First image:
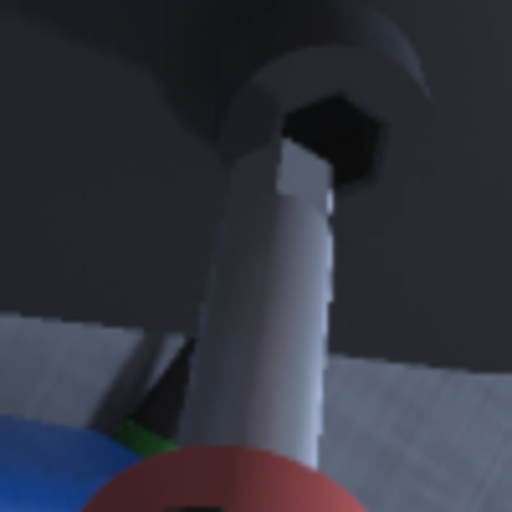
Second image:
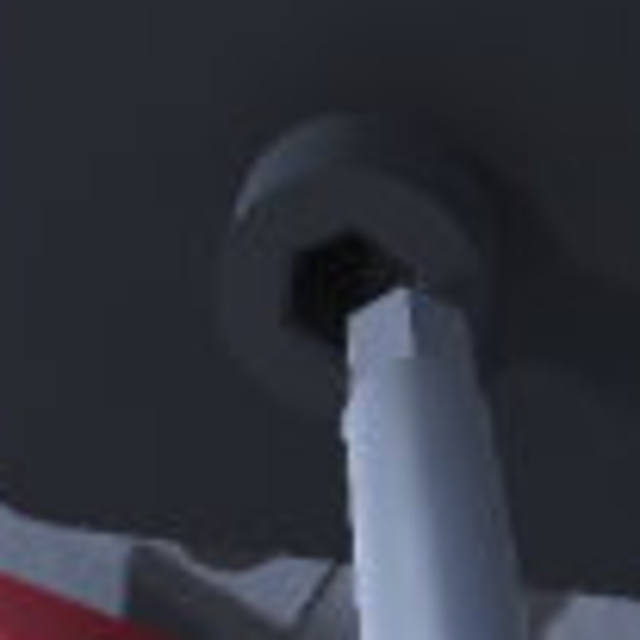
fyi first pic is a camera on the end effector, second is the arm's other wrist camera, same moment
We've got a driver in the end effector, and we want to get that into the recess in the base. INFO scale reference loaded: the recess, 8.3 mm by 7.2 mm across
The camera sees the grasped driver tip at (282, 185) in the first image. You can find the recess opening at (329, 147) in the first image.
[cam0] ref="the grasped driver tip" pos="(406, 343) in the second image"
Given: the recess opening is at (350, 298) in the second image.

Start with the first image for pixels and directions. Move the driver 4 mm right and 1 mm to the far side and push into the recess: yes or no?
No. Swing the driver's rear end 7.1° right and 2.7° to the far side, pivoting on its tip. Roll it 8.2° clockwise, as seen from its rear end. Then make that move, and push it straight in.

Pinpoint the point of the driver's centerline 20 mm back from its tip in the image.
(265, 314)

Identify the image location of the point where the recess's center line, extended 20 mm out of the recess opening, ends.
(358, 272)

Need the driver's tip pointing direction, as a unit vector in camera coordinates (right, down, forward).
[0.13, -0.39, 0.91]

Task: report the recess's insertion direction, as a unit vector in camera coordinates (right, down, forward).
[0.00, -0.41, 0.91]

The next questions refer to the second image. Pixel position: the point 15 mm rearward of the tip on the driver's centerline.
(422, 463)

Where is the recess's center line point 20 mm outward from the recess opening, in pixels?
(313, 446)

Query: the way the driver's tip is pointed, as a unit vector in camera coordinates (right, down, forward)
[-0.13, -0.43, 0.90]

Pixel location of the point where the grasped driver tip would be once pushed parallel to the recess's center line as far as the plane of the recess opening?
(415, 298)

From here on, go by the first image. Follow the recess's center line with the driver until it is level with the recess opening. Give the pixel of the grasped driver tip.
(275, 147)
